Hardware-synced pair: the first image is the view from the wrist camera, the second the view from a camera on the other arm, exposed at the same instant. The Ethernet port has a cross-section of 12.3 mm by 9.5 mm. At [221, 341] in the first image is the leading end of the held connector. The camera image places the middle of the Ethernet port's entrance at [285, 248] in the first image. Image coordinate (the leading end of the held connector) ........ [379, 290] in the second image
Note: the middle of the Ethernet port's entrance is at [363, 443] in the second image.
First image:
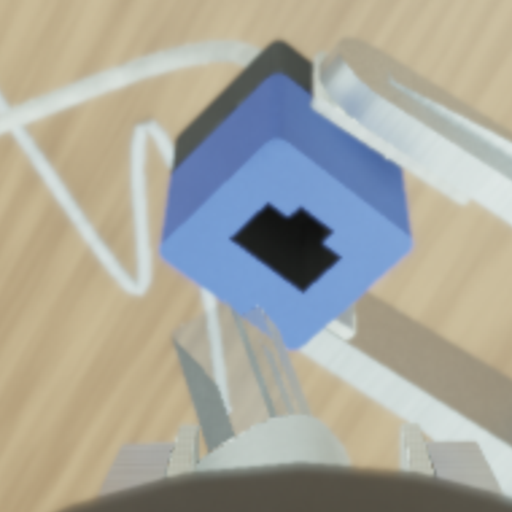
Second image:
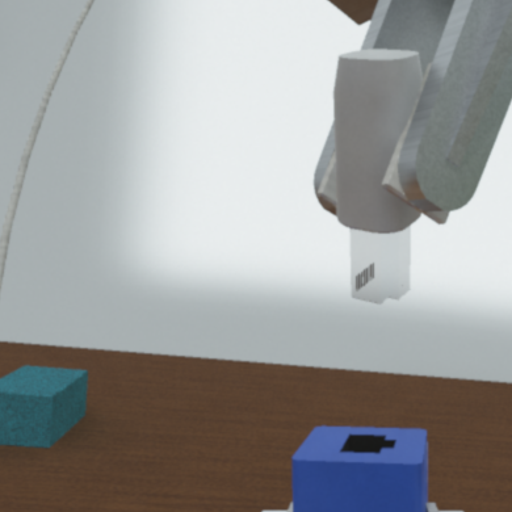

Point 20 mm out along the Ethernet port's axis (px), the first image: [285, 355]
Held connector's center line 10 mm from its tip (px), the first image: [250, 422]
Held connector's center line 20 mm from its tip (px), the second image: [379, 194]
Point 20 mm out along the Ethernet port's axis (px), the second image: [363, 337]
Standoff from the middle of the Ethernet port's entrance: 28 mm
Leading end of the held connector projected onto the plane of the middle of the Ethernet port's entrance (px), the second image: [380, 429]
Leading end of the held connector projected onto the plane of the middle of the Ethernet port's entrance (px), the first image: [232, 189]

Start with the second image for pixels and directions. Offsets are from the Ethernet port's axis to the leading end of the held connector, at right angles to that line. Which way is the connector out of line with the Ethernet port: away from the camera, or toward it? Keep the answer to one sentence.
It is out of line away from the camera.

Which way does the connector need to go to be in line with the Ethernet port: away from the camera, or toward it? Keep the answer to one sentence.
It needs to go toward the camera.

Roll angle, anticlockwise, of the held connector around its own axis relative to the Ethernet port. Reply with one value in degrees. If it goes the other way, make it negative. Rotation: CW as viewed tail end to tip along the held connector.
-22

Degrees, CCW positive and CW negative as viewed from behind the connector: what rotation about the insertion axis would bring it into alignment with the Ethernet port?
22°

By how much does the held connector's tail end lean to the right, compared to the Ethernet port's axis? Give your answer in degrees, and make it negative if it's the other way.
0

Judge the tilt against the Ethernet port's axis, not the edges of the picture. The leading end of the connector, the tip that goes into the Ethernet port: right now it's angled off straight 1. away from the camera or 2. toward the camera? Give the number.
1

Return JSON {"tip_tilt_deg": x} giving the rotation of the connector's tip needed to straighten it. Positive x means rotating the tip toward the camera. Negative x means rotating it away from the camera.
{"tip_tilt_deg": 23}

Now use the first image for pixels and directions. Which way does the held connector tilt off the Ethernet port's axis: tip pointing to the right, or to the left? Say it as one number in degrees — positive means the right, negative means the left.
-19
